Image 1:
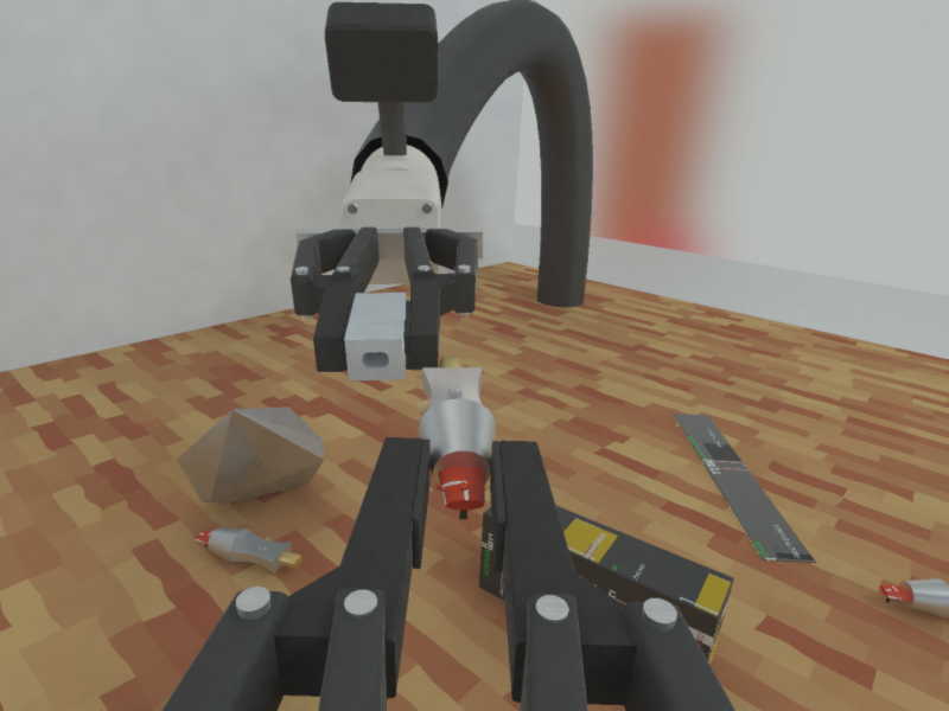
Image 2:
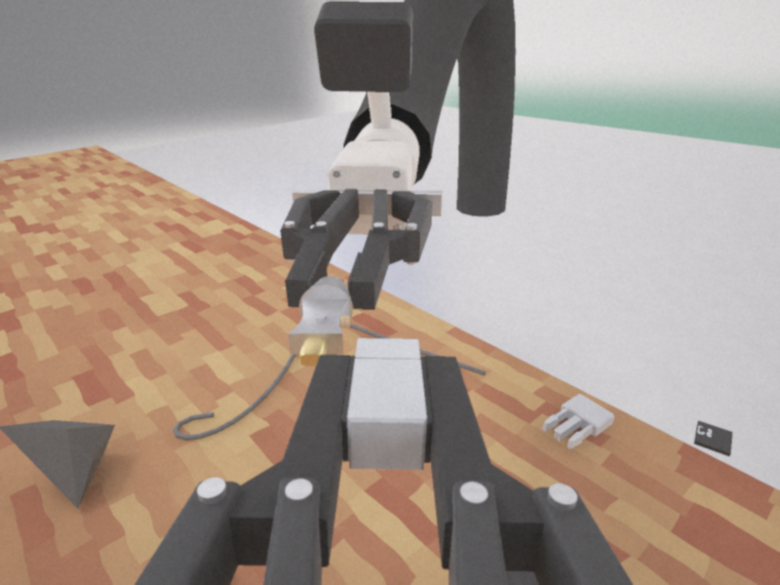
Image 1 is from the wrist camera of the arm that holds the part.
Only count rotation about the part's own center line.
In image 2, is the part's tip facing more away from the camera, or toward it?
Toward
